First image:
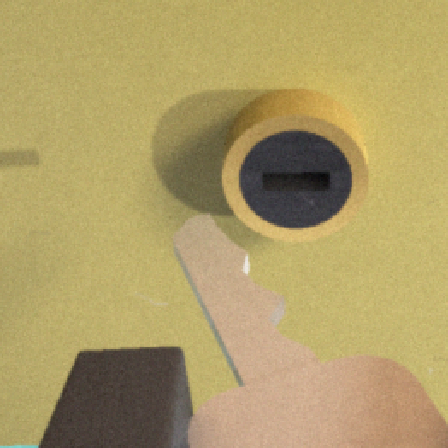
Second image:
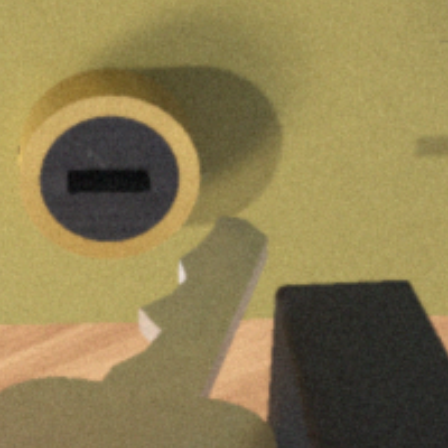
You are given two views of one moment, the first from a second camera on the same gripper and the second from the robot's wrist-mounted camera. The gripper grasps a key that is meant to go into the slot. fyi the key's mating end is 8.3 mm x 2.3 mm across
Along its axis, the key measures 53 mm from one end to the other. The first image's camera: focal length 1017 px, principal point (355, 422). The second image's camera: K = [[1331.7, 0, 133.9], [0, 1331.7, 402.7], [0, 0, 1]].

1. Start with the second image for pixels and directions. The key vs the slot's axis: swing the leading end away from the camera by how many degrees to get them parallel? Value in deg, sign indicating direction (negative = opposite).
-4
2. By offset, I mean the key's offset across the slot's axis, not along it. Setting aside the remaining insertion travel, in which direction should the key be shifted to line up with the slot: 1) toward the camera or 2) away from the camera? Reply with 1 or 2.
1
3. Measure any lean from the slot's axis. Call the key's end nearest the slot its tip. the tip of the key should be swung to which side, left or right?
left
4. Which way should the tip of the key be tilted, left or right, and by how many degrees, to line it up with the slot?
Left, 19 degrees
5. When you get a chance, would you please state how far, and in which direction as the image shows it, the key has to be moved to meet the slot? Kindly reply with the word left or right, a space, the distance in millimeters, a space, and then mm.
left 11.2 mm
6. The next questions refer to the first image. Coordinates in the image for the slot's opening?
(295, 181)
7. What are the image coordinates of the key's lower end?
(200, 223)
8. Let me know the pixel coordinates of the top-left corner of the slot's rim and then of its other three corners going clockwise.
(261, 172), (329, 171), (329, 190), (262, 191)
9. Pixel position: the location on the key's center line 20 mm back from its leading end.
(254, 325)
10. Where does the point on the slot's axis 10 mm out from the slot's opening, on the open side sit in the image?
(297, 227)
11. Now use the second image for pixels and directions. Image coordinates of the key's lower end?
(232, 227)
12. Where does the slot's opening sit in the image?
(109, 180)
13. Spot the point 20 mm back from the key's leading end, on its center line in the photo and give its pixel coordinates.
(178, 338)
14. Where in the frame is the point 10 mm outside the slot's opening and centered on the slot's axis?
(114, 229)
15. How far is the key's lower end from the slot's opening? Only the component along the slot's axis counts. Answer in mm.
9.5 mm
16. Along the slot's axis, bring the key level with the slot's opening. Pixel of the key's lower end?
(221, 181)
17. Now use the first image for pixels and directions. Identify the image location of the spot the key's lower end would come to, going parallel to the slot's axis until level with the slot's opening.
(204, 180)
